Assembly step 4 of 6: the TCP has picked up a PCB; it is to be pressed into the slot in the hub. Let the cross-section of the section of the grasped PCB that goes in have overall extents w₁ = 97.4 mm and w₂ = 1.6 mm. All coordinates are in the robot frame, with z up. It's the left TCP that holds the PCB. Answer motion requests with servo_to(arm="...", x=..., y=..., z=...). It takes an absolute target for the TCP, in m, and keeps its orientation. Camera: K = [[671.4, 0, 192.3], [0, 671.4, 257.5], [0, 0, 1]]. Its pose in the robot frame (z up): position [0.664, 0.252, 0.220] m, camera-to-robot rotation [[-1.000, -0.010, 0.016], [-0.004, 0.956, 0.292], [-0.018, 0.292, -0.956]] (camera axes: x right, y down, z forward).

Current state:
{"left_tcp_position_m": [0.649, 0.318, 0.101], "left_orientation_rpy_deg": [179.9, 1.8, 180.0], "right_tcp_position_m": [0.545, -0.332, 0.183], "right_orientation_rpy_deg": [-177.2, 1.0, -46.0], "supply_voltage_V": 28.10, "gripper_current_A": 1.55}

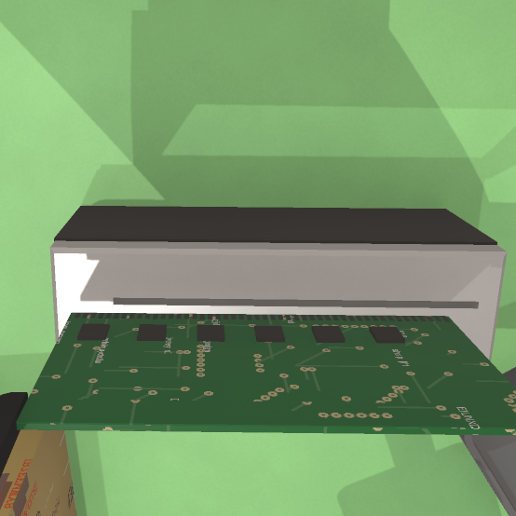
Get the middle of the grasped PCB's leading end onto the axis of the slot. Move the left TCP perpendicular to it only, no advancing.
servo_to(arm="left", x=0.639, y=0.317, z=0.101)
